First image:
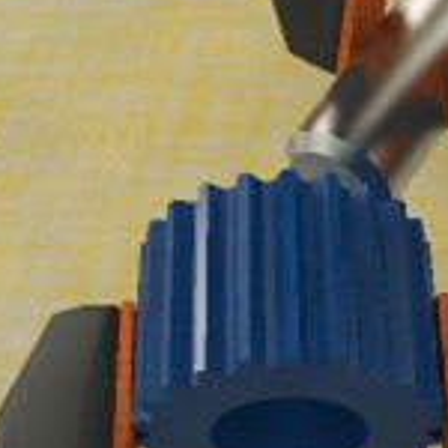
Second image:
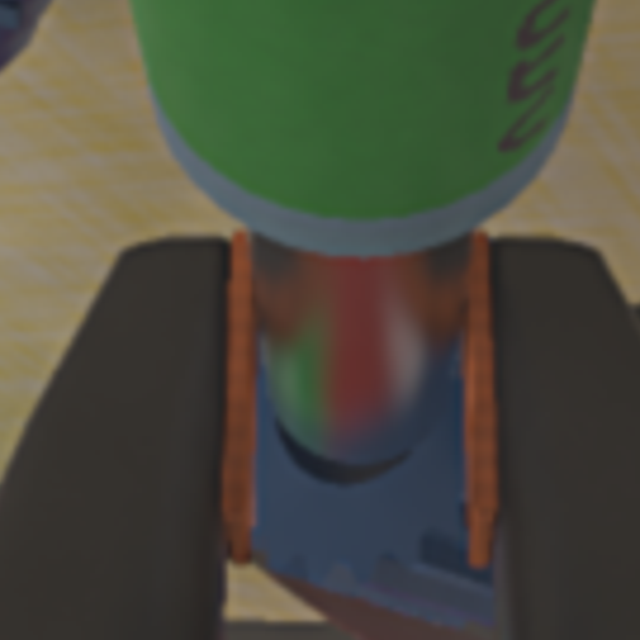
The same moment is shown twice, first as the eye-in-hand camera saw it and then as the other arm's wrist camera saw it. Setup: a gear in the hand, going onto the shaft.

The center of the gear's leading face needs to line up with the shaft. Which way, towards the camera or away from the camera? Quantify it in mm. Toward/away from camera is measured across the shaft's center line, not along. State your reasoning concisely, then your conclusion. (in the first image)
The first image: leading end at (284, 256), shaft at (330, 186)
The second image: leading end at (355, 385), shaft at (359, 379)
Let g be the gap along the axis, d the offset away from the first image's camera, and s the offset to the right in the first image
s ≈ 0.4 mm
In the first image it looks 7.8 mm out along the axis: 0.86 g + 0.51 d = 7.8
In the second image it looks 0.5 mm out along the axis: 0.29 g - 0.89 d - 0.34 s = 0.5
Solving: g = 8.0 mm, d = 1.9 mm
Answer: Towards, 1.9 mm

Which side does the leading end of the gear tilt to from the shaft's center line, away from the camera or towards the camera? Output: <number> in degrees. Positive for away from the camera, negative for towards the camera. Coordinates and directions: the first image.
13

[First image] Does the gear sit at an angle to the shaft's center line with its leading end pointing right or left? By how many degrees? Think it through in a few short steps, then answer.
Leading end at (284, 256)
10 mm back along its center line: (287, 350)
If it were straight, that would be at (225, 336)
The difference has a component of 57.2 px right
At about 11.15 px/mm, that's 57.2 / 11.15 = 5.1 mm
Its tail end leans asin(5.1 / 10) = 31° that way, so its leading end points left
Answer: Left, 31 degrees
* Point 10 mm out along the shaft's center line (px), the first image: (274, 262)
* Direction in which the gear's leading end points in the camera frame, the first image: [-0.01, -0.82, 0.57]
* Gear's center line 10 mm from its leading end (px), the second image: (432, 420)
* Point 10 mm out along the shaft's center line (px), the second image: (359, 421)
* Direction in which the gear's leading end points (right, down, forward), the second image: [-0.55, -0.34, -0.76]
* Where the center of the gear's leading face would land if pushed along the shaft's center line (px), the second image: (356, 350)
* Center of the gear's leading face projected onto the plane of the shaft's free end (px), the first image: (328, 197)
